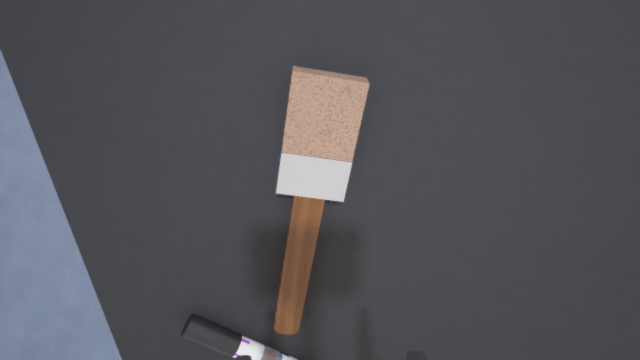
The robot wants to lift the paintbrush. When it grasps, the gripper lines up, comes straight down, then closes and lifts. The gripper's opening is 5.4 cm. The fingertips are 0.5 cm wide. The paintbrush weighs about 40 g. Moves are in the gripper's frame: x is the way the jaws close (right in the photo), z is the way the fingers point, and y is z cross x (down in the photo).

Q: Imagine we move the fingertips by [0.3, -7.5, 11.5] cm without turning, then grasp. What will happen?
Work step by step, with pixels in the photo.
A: Open fingertips: [272, 67] and [377, 67]
Their height above the table: 0.8 cm
Way in: clear.
The fingers overlap it by 0.4 cm from their tips.
They only catch its edge, so the first finger pushes it aside.
Answer: A finger catches its edge, and pushes it aside.
